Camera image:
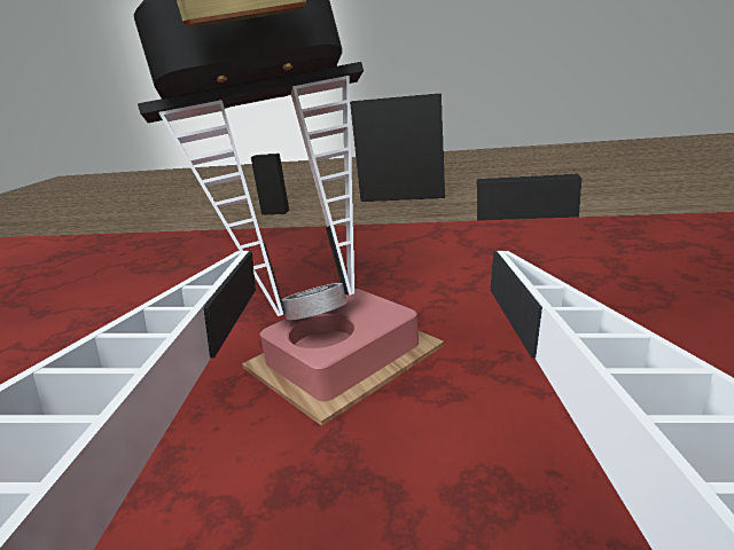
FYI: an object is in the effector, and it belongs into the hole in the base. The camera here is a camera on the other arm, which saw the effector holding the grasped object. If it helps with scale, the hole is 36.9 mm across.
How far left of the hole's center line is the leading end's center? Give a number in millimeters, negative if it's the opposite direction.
0.4

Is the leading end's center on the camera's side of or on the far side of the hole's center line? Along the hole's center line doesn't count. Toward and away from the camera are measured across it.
far side

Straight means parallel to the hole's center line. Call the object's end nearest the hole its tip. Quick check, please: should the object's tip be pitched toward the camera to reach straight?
No

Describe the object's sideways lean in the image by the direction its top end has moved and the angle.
Left, 6.5°

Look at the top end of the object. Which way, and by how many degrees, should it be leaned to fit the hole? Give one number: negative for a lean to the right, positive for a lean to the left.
-6.5°
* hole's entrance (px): [321, 330]
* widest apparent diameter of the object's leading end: 63 px
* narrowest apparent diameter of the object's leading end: 8 px
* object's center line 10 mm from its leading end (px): [312, 293]
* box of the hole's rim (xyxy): [288, 314, 353, 347]
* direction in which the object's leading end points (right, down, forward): [0.26, 0.96, 0.09]
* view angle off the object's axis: 82.4°
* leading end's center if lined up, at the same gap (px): [319, 320]
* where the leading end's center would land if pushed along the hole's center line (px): [318, 319]
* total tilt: 20.0°
